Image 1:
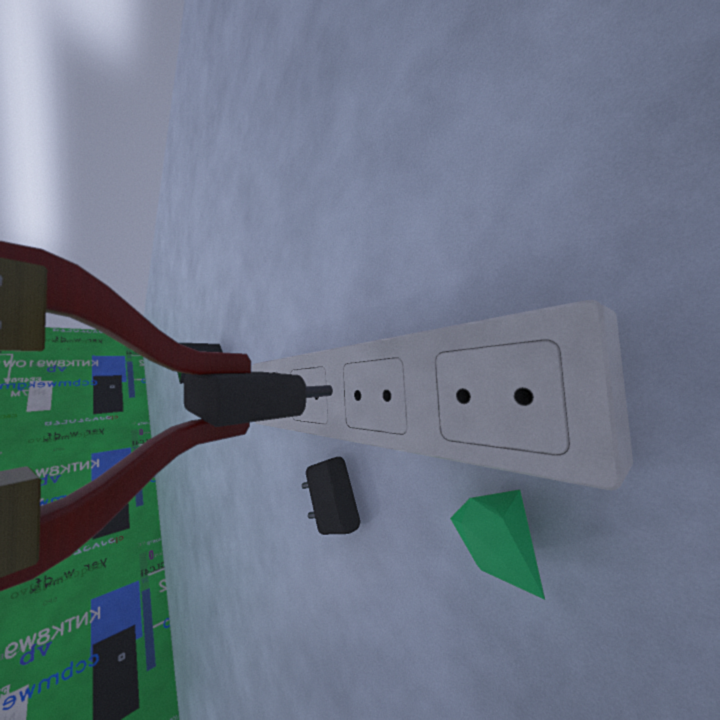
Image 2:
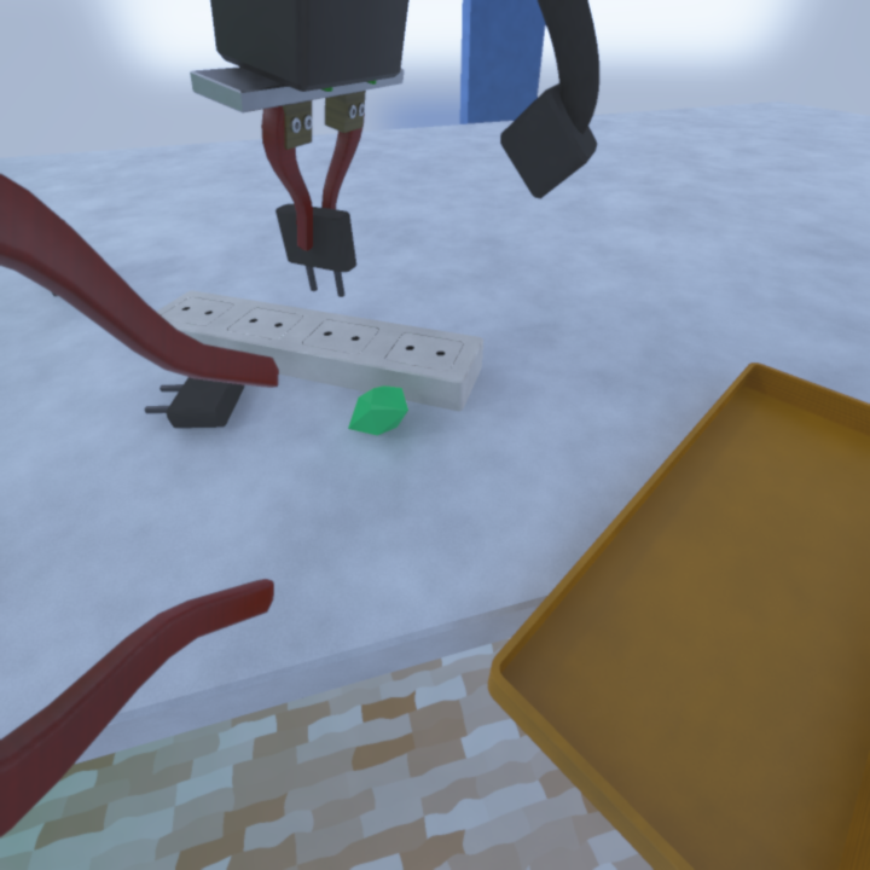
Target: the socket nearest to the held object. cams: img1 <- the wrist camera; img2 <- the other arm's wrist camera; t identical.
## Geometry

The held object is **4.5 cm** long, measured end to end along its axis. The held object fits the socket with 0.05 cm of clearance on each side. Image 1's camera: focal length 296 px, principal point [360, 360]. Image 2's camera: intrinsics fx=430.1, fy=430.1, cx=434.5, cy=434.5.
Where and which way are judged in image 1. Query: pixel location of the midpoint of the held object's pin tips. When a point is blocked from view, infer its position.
[316, 388]
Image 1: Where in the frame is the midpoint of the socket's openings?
[371, 395]
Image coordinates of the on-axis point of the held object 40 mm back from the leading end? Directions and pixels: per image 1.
[213, 395]
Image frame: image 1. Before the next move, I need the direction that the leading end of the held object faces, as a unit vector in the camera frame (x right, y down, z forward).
[0.74, 0.01, 0.67]
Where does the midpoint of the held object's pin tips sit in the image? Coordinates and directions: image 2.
[327, 293]
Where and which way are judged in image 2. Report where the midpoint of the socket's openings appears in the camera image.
[341, 336]
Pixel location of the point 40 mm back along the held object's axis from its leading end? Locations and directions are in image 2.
[313, 220]
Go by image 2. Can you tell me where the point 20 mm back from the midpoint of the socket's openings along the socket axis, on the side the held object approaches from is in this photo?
[335, 305]
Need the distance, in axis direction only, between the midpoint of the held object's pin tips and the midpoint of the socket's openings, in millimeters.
24.5 mm
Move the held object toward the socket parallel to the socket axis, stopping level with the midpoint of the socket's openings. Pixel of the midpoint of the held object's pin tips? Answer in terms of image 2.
[335, 330]
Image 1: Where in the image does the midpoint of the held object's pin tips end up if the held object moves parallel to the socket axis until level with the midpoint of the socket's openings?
[360, 385]
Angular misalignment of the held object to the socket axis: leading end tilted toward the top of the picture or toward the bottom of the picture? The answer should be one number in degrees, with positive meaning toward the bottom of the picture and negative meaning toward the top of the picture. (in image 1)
+1
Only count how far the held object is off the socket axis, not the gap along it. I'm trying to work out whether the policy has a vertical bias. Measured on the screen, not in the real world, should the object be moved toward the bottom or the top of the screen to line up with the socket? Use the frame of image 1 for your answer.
Bottom
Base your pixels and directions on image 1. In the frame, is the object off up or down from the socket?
up
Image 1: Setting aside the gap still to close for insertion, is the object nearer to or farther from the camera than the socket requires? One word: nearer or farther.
farther
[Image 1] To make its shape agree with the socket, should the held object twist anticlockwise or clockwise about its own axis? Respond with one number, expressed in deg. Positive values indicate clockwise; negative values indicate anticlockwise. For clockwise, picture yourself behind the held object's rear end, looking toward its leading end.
-5
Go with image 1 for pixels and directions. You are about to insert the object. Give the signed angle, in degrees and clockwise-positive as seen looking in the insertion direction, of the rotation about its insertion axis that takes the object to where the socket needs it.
-5°
